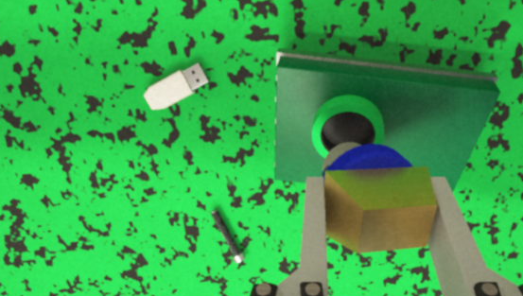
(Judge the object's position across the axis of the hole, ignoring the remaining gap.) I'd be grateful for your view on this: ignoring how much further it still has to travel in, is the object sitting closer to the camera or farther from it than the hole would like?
farther

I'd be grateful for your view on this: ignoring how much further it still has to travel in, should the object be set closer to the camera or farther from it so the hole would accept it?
closer

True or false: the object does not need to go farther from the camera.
True

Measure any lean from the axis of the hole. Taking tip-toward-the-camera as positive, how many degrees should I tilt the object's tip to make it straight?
13.6 degrees

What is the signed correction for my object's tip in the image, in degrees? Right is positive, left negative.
18.2°

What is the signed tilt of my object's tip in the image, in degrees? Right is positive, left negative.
-18.2°

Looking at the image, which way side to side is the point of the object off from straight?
Left
